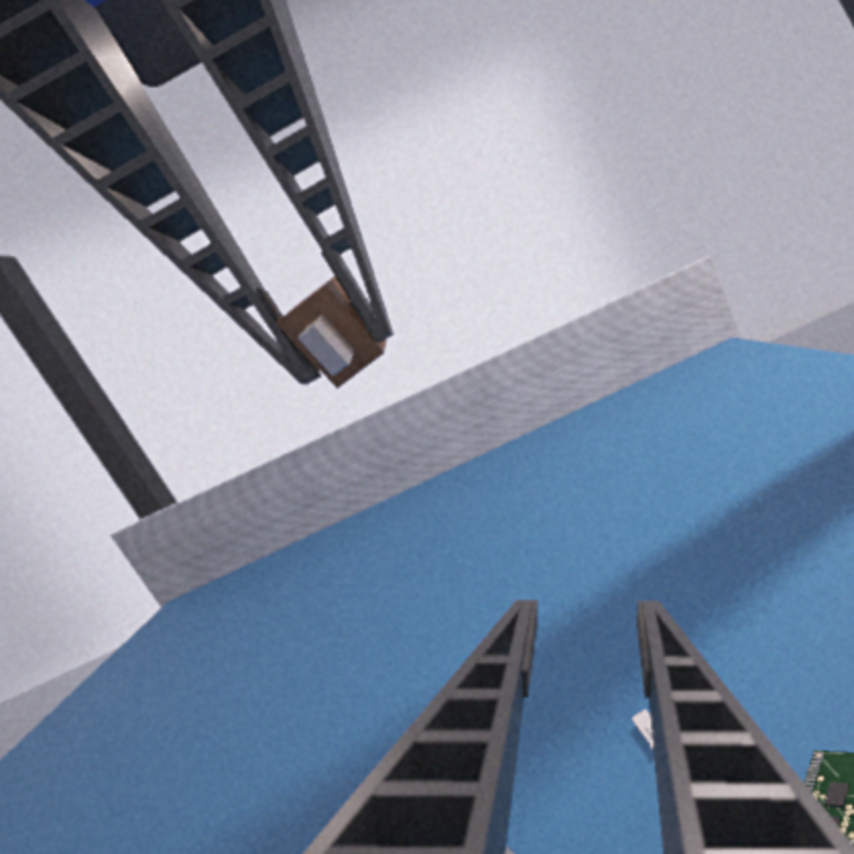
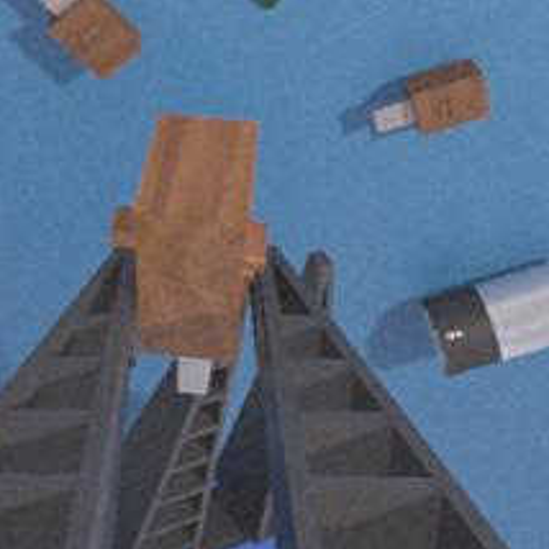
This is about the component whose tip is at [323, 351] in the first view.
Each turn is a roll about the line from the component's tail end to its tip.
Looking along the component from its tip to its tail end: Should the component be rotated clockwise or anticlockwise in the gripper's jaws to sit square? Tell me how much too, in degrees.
7° clockwise
